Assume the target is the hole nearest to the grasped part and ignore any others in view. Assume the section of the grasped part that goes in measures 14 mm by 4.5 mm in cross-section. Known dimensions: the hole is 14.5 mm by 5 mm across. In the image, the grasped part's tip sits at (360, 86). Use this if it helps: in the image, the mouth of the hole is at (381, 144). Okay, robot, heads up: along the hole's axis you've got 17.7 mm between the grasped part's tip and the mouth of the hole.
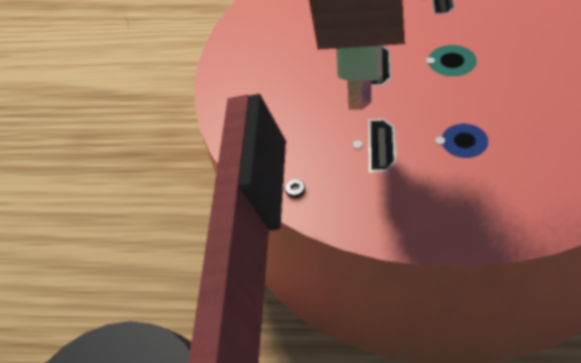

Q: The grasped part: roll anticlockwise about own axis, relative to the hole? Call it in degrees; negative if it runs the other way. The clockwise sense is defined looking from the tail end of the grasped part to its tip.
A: -1
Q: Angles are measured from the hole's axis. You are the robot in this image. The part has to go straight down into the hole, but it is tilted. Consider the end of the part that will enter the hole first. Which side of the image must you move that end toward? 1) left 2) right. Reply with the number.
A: 2
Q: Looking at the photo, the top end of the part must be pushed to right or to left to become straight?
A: left
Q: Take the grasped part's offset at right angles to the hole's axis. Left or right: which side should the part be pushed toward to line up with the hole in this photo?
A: right
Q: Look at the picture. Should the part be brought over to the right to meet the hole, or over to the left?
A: right
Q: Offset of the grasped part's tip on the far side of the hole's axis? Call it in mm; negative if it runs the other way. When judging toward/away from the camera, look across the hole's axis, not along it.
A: 0.1
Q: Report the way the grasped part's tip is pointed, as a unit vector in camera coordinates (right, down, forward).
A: [0.04, 0.70, 0.71]
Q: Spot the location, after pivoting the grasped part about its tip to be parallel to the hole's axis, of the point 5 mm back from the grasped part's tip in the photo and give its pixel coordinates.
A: (358, 67)
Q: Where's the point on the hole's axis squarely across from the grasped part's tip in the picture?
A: (378, 85)
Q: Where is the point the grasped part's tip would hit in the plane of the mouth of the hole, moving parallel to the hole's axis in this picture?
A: (365, 145)
